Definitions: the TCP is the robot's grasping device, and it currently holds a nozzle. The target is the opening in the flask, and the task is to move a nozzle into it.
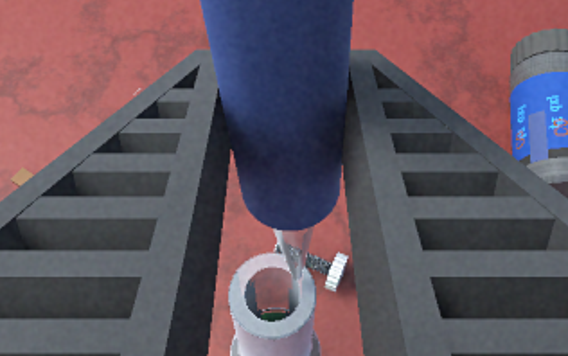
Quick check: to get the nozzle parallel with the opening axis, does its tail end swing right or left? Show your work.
Lower end at [297, 275]
50 mm back along its center line: [288, 149]
If it were straight, that would be at [302, 148]
The difference has a component of 14.3 px left
At about 7.32 px/mm, that's 14.3 / 7.32 = 2.0 mm
Its tail end leans asin(2.0 / 50) = 2° that way, so its lower end points right
Answer: right
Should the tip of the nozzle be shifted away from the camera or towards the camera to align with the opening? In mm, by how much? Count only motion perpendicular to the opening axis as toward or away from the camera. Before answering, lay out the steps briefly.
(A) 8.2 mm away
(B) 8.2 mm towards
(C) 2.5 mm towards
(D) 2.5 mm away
Lower end at [297, 275], opening at [272, 293]
Gap along the axis ≈ 3.8 mm
Pushed straight in, it lands at [296, 281]
Its miss has a component of 11.7 px away from the camera
Scale that way ≈ 4.72 px/mm
Offset = 11.7 / 4.72 = 2.5 mm
Answer: C
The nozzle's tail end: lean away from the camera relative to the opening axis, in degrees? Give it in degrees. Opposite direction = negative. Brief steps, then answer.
Lower end at [297, 275]
50 mm back along its center line: [288, 149]
If it were straight, that would be at [302, 148]
The difference has a component of 1.3 px towards the camera
At about 6.29 px/mm, that's 1.3 / 6.29 = 0.2 mm
Its tail end leans asin(0.2 / 50) = 0° that way
Answer: 0
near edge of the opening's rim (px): [272, 321]
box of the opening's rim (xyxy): [244, 267, 300, 321]
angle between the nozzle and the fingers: 65°
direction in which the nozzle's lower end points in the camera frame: [0.04, 0.53, 0.85]
